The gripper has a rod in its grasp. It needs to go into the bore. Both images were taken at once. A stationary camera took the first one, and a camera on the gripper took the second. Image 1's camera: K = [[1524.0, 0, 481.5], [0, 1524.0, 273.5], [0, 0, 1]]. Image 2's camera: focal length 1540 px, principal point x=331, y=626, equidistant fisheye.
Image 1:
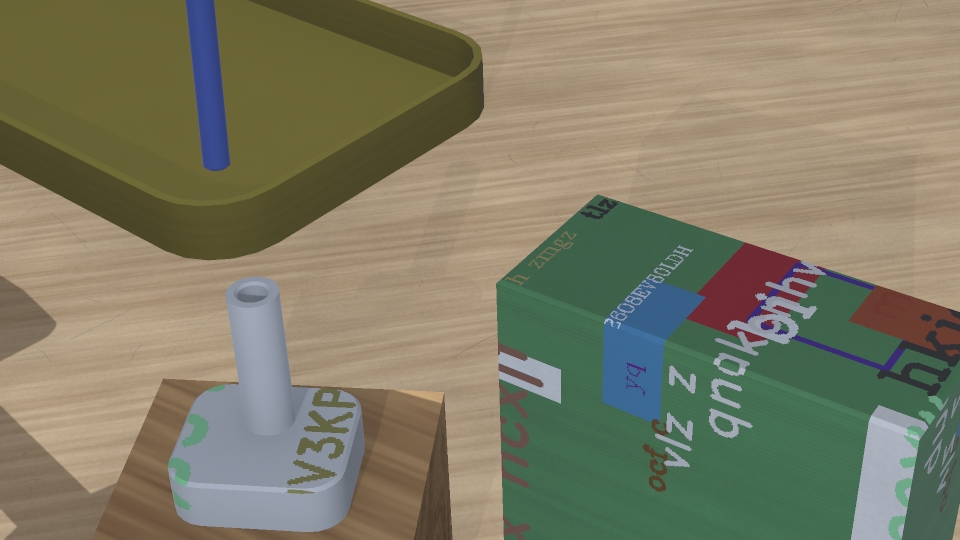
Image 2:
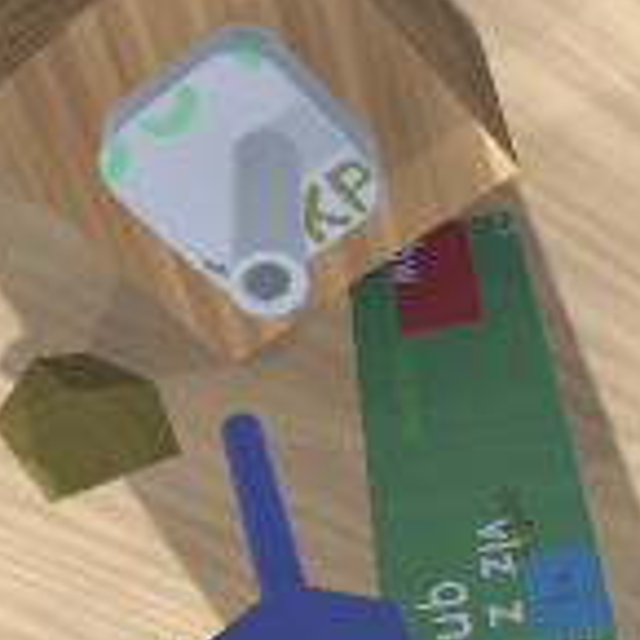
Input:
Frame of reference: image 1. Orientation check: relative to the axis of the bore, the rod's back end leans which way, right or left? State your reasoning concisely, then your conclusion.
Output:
Tip at x=217, y=167
20 mm back along its center line: x=203, y=39
If it were straight, that would be at x=199, y=49
The difference has a component of 6.0 px right
At about 6.93 px/mm, that's 6.0 / 6.93 = 0.9 mm
Its back end leans asin(0.9 / 20) = 3° that way, so its tip points left
Answer: right
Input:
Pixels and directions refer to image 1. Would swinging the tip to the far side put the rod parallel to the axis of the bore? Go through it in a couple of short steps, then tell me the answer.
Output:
If it were straight, the rod would be seen about 60° from end-on
It's seen about 71° from end-on
Its back end leans 71 - 60 = 11° to the far side, so its tip points to the near side
Answer: yes
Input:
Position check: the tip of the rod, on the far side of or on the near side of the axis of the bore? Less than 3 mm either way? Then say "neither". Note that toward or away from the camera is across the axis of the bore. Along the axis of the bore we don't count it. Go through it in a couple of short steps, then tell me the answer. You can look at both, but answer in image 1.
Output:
Image 1: tip at x=217, y=167, bore at x=252, y=291
Image 2: tip at x=240, y=429, bore at x=267, y=283
Let g be the gap along the axis, d the offset away from image 1's camera, and s the offset to the right in image 1
s ≈ -2.6 mm
In image 1 it looks 19.6 mm out along the axis: 0.82 g + 0.57 d = 19.6
In image 2 it looks 14.0 mm out along the axis: 0.56 g - 0.7 d + 0.44 s = 14.0
Solving: g = 25.0 mm, d = -1.6 mm
Answer: neither
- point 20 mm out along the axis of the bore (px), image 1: x=237, y=187
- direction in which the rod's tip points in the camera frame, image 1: [0.03, 0.91, 0.41]
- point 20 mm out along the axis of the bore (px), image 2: x=271, y=397
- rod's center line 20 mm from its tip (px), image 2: x=272, y=549
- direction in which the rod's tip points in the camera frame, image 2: [-0.18, -0.62, 0.76]
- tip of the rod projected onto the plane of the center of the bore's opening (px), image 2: x=240, y=283
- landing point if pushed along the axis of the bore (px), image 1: x=237, y=299
